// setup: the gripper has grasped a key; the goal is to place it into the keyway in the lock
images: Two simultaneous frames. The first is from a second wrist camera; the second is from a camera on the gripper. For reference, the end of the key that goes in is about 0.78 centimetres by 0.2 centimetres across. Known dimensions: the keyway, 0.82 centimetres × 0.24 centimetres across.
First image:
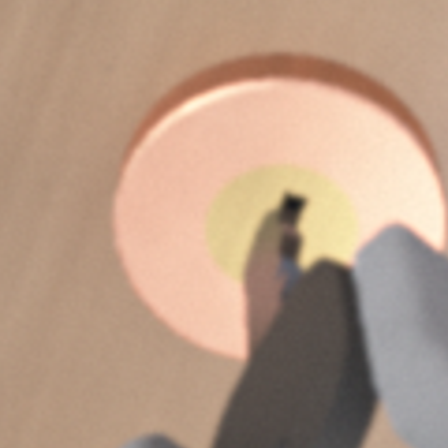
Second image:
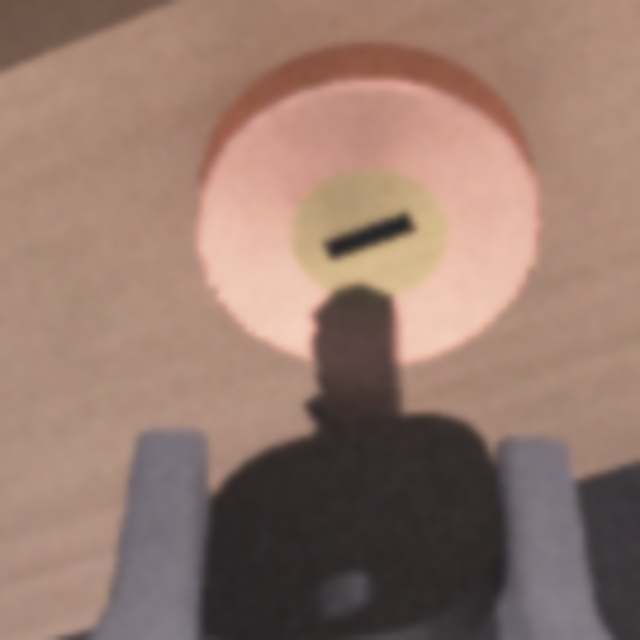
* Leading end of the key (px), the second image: (351, 294)
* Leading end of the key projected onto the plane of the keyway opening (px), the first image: (270, 201)
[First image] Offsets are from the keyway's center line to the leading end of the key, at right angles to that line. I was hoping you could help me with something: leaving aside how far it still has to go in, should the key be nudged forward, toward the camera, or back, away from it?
back
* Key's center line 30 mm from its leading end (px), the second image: (350, 537)
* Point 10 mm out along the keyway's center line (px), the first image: (283, 284)
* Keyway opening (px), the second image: (369, 236)
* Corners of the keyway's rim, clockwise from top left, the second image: (320, 241), (407, 210), (417, 231), (331, 261)
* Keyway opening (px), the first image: (281, 230)
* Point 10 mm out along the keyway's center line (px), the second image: (372, 305)
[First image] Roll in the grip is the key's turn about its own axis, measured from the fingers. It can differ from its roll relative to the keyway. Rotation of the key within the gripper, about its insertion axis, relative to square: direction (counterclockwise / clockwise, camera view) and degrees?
counterclockwise, 18°
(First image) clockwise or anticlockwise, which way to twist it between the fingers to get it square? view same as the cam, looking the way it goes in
clockwise
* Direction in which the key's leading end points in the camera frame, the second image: [0.00, -0.63, 0.78]
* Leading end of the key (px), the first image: (271, 225)
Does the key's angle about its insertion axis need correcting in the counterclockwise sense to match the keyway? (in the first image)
Yes.
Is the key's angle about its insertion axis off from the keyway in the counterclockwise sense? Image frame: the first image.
No.
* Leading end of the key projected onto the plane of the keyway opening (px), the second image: (350, 262)
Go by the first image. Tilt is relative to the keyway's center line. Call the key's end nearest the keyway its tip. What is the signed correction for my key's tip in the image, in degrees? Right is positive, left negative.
2°
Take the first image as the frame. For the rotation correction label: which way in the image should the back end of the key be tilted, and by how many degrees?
Left, 2°
